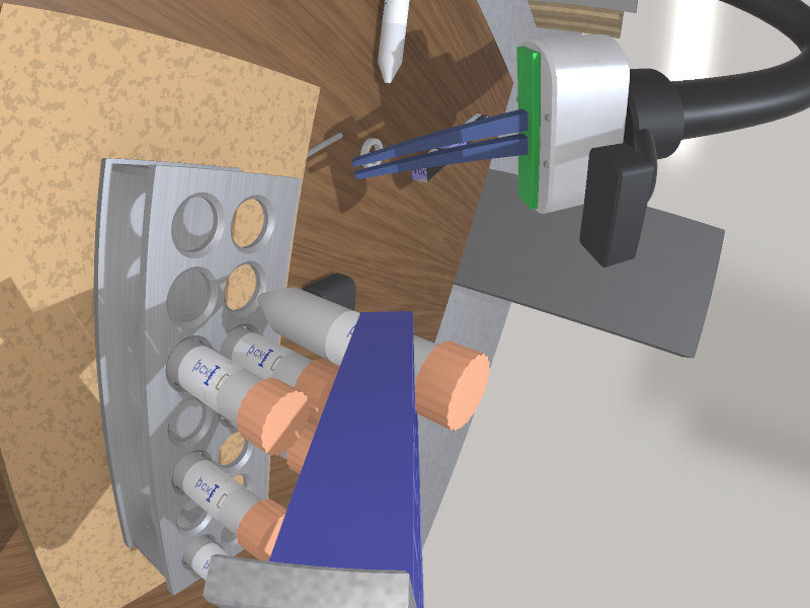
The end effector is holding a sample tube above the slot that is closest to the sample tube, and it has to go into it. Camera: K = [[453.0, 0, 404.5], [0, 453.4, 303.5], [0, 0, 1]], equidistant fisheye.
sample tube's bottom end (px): (262,298)
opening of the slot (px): (245,289)
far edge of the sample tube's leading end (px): (266,300)
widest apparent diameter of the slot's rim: 49 px
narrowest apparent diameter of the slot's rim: 34 px
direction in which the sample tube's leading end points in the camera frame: [-0.79, -0.29, 0.54]
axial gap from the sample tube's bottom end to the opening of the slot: 10 mm
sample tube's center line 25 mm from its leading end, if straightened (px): (306,317)
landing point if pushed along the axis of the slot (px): (247,292)

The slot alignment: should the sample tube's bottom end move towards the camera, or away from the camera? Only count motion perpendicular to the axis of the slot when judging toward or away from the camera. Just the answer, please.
towards

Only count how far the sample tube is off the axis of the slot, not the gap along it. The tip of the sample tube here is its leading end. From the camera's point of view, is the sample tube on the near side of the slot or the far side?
The far side.

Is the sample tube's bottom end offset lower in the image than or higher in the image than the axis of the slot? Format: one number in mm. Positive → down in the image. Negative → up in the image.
1

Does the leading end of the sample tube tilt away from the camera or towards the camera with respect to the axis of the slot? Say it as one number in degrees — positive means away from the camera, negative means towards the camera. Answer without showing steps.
7.1

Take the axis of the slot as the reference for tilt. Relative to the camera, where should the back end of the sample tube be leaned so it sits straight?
Away from the camera
